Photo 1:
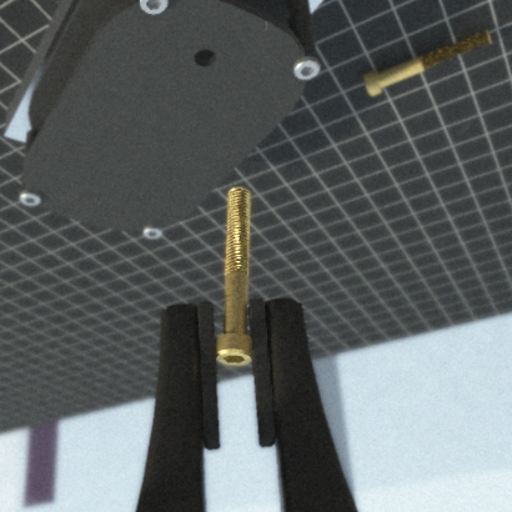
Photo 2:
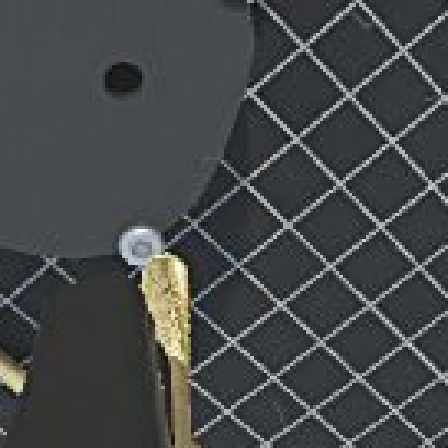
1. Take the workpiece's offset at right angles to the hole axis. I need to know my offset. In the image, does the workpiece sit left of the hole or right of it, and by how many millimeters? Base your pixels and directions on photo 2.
Right of it, 4 mm

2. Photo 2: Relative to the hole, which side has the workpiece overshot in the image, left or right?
Right

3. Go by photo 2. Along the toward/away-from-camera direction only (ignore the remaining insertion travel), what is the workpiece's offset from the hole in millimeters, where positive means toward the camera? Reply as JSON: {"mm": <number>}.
{"mm": -4}

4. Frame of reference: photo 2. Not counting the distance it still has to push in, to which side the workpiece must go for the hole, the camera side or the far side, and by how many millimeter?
To the camera side, 4 mm.

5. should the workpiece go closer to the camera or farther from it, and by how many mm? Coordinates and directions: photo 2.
closer to the camera, 4 mm

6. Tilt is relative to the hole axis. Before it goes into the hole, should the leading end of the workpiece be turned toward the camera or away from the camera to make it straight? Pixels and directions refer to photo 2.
toward

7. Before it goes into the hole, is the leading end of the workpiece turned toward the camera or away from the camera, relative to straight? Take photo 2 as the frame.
away

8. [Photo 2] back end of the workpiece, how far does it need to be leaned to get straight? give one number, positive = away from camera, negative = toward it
+5°
